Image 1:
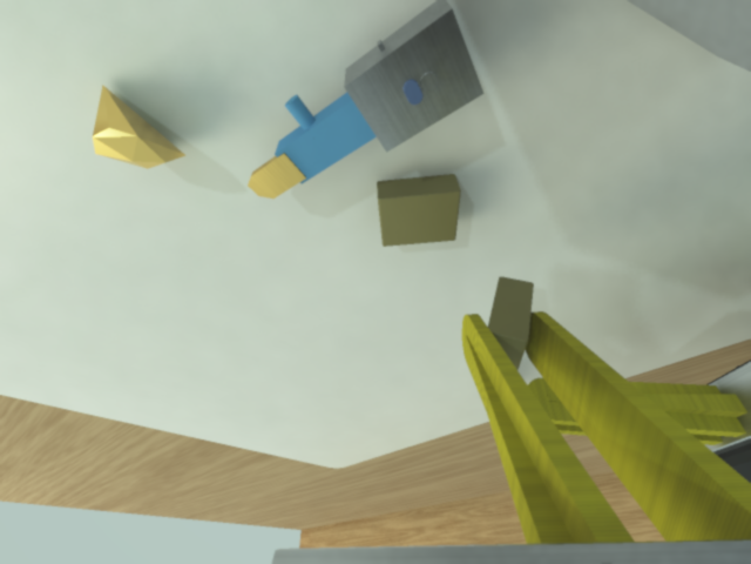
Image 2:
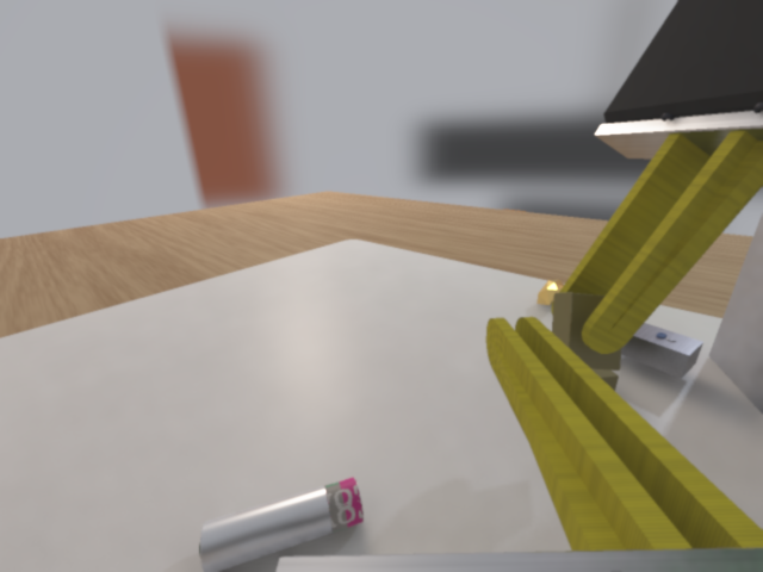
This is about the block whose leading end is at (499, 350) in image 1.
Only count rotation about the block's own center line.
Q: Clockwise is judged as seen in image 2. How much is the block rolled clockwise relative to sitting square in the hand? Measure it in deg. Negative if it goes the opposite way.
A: -23

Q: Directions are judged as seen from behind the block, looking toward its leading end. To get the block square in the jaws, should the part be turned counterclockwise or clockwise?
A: counterclockwise

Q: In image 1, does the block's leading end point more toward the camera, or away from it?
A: away

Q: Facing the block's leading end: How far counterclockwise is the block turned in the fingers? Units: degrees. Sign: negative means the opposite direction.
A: 23
